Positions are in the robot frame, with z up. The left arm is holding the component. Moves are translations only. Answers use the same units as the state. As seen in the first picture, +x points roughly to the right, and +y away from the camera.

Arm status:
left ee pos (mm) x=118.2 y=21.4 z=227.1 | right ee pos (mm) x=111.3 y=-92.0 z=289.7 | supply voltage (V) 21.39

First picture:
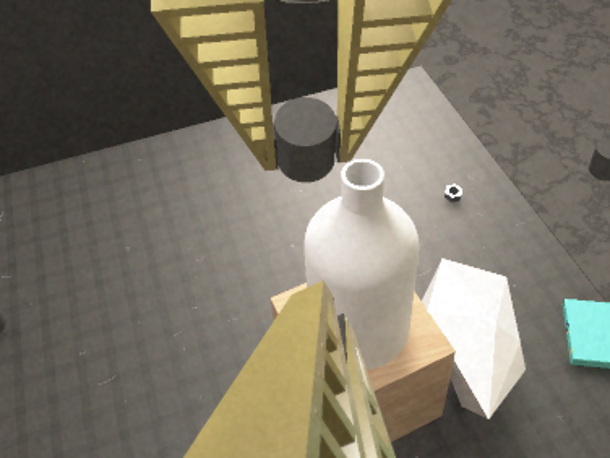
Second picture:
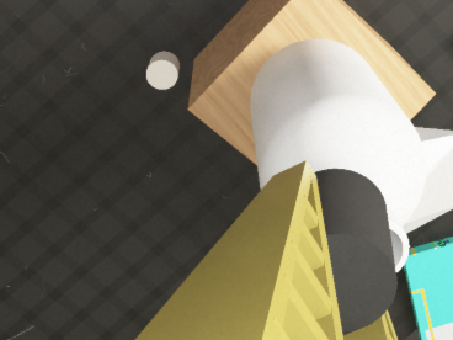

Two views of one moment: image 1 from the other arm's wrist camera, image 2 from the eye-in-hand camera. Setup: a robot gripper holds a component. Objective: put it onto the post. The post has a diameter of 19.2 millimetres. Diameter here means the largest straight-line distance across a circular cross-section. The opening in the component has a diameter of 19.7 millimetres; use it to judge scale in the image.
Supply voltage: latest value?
21.39 V
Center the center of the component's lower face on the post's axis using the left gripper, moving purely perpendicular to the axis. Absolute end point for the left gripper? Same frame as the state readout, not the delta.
x=143.3 y=23.5 z=227.1
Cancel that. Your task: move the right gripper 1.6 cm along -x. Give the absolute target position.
x=95.3 y=-92.0 z=289.7
